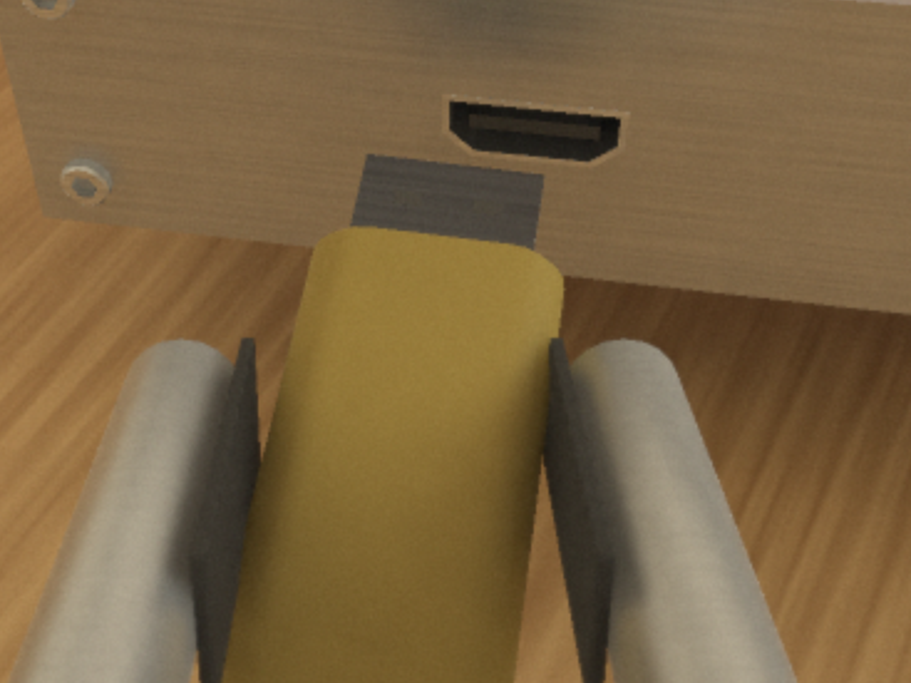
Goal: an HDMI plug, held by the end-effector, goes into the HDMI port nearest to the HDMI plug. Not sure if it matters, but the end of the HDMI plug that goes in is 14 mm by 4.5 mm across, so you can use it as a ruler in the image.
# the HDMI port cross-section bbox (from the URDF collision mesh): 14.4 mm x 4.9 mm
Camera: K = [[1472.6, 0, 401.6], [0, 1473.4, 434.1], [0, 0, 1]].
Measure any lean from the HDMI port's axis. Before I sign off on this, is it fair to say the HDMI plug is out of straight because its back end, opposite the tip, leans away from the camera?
Yes
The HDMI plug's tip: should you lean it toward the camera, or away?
away
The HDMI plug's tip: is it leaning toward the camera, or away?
toward
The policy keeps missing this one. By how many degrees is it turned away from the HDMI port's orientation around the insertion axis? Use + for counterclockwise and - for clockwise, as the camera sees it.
-2°
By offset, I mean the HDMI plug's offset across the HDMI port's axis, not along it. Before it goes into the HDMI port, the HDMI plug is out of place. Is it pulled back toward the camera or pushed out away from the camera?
Pulled back
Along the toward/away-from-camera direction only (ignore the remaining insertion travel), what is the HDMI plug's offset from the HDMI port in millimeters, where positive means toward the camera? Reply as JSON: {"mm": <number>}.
{"mm": 2.0}
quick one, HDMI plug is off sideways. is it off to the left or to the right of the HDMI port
to the left
